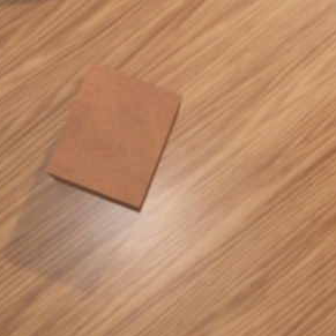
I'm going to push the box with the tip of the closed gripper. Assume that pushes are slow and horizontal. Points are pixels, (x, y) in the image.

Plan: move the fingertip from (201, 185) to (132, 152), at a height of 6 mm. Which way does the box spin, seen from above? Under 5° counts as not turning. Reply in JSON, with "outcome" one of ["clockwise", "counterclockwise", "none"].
{"outcome": "none"}
